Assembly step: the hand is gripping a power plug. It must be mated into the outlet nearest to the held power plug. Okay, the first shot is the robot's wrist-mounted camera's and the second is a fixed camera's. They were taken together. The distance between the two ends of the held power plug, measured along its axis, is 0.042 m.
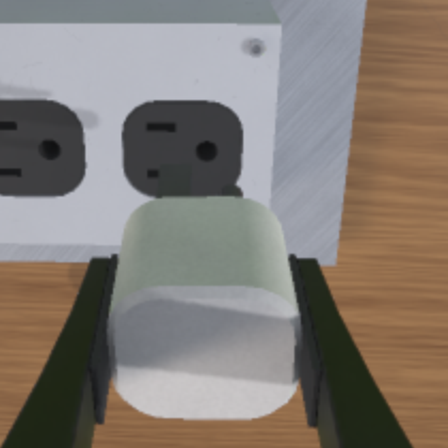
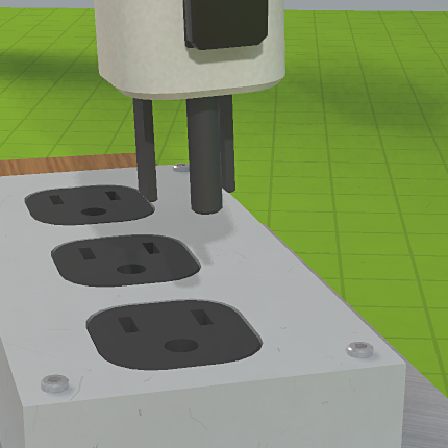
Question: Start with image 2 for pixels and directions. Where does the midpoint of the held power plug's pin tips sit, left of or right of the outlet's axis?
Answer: Right

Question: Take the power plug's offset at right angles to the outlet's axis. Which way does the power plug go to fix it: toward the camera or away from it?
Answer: Away from the camera, 3 mm.

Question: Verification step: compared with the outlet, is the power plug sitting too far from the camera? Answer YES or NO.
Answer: NO

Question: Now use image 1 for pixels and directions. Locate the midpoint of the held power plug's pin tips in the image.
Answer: (201, 192)

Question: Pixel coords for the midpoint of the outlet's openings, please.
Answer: (182, 151)

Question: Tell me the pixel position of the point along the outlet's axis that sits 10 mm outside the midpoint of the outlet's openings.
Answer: (182, 172)

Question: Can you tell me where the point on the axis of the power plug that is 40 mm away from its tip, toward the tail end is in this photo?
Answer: (204, 352)

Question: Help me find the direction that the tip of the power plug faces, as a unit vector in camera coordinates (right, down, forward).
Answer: [0.04, -0.39, 0.92]

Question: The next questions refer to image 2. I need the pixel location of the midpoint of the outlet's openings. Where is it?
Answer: (172, 332)

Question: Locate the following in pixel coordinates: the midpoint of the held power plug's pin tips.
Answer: (196, 201)

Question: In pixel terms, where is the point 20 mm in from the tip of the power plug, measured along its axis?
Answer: (190, 71)

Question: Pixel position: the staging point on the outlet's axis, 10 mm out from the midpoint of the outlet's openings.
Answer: (171, 274)

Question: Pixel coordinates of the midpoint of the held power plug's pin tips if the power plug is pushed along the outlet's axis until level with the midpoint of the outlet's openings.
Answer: (196, 339)

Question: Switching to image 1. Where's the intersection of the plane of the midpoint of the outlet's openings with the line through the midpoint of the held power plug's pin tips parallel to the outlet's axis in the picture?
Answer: (199, 140)

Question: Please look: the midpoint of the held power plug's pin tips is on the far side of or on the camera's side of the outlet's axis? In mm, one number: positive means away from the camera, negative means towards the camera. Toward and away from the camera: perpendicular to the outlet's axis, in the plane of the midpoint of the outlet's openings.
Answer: -3

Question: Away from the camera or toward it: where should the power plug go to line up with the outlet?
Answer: Away from it
